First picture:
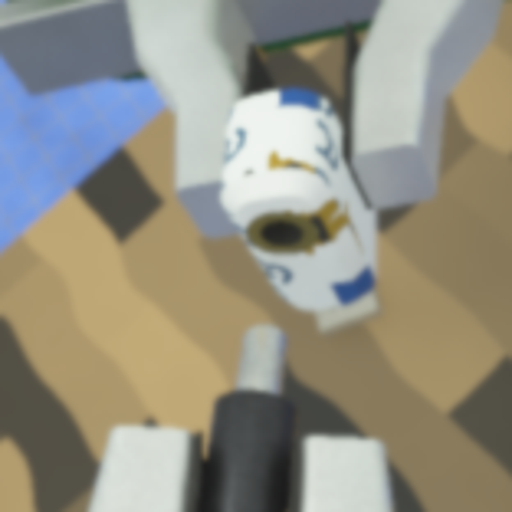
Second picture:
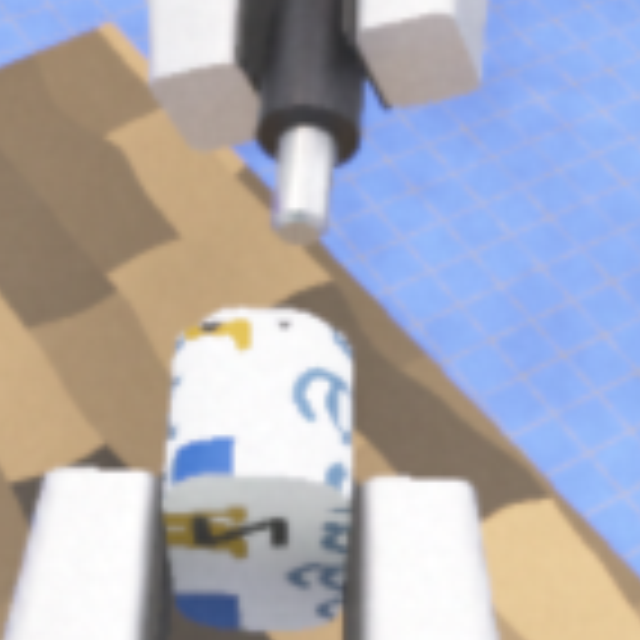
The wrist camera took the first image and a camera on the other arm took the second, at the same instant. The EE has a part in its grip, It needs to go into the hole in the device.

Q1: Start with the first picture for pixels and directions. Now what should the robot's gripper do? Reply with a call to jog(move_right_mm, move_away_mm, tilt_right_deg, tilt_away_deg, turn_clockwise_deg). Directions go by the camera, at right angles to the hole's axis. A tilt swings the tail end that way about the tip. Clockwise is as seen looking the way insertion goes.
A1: jog(1.2, -2.0, 3, 0, 0)

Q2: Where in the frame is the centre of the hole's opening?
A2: (281, 233)

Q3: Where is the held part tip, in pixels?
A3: (266, 332)

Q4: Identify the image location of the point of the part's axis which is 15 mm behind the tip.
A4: (252, 440)

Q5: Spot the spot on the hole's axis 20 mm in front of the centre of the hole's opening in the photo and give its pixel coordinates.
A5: (273, 365)

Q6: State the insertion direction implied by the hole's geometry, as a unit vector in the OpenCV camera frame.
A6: [0.04, -0.82, 0.58]

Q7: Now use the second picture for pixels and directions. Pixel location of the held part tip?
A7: (298, 233)

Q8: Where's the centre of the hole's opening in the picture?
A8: (273, 358)

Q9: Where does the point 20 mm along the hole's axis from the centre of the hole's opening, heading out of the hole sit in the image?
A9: (281, 173)

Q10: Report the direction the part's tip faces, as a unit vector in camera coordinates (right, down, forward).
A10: [-0.08, 0.82, -0.56]

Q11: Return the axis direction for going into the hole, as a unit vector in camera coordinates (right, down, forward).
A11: [-0.02, 0.82, -0.58]

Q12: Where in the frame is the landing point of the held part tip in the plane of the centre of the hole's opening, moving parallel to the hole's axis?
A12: (294, 367)

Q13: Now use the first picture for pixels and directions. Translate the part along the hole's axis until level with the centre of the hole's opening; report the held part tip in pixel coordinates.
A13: (272, 242)
